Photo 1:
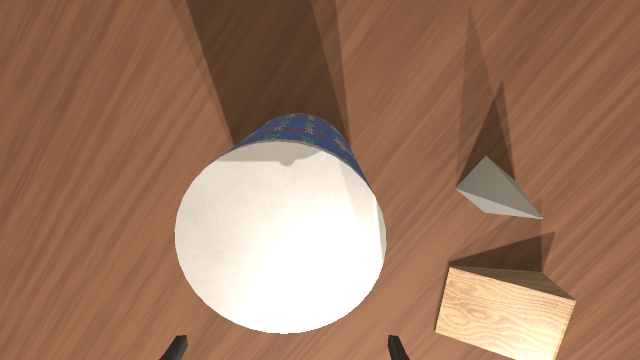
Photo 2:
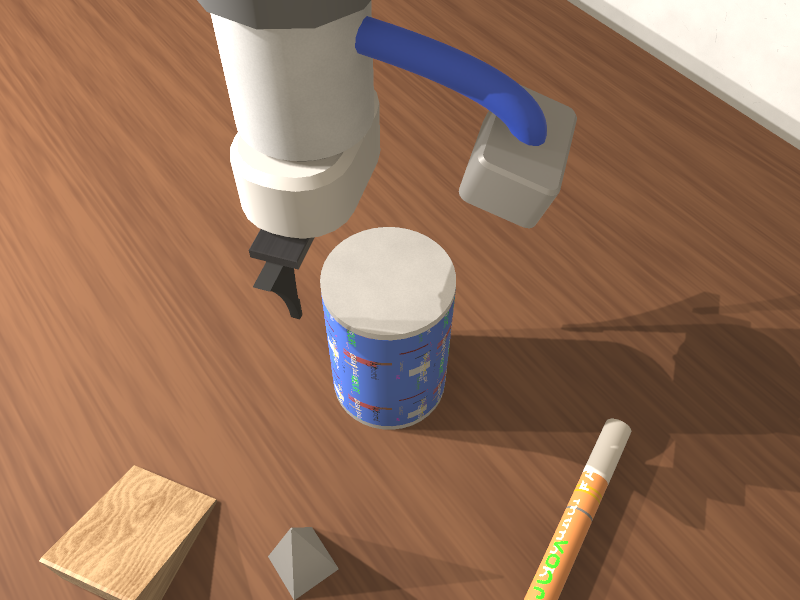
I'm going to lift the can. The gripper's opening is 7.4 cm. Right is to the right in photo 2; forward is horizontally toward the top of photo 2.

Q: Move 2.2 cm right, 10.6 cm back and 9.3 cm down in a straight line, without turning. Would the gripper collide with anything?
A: Yes.
